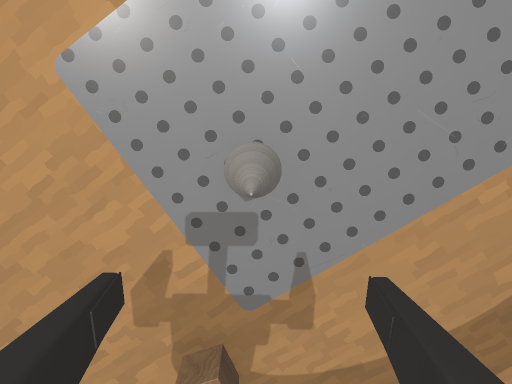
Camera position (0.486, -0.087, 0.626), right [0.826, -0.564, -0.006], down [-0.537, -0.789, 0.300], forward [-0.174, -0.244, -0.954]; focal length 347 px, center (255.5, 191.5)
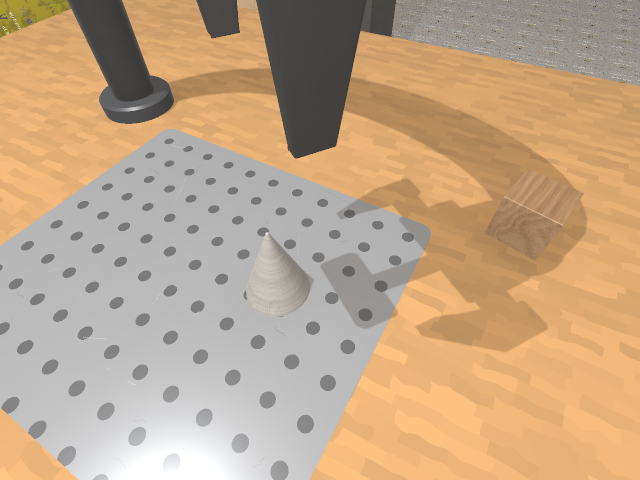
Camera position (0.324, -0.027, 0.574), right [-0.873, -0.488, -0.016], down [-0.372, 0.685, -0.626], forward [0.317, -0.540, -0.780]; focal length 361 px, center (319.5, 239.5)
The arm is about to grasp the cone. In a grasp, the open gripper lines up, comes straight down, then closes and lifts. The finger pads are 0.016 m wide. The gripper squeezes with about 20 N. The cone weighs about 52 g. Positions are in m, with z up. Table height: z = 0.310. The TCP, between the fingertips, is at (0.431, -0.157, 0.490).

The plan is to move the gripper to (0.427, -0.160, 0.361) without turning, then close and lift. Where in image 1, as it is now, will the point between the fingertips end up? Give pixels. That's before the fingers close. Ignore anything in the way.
(249, 204)

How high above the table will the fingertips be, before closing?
0.051 m

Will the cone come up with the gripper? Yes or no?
No

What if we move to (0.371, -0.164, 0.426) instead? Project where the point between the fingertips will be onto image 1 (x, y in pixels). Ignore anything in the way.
(180, 286)

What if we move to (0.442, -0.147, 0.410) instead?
(253, 201)
